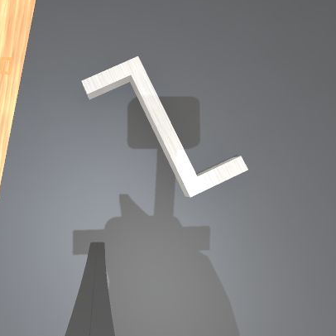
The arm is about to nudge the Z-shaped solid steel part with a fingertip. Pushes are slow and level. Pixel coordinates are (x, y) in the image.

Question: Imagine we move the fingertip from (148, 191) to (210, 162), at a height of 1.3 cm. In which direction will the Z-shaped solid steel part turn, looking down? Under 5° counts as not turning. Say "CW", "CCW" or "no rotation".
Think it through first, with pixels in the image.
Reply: In the image, it goes mostly right.
The center of mass is at (161, 126).
The push's line passes below the center of mass.
Pushing right, below the center of mass, turns it counterclockwise.
Answer: CCW
